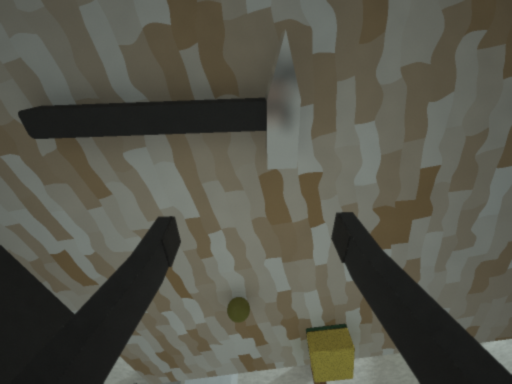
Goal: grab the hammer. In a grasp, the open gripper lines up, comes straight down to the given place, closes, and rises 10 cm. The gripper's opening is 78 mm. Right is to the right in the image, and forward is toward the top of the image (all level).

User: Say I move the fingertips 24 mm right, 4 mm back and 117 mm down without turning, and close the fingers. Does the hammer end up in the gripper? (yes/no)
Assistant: yes

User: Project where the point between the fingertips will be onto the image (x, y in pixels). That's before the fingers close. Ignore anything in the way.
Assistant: (278, 152)

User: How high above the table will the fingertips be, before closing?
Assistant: 13 mm

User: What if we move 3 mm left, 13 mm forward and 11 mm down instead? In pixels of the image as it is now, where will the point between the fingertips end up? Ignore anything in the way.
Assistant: (250, 194)
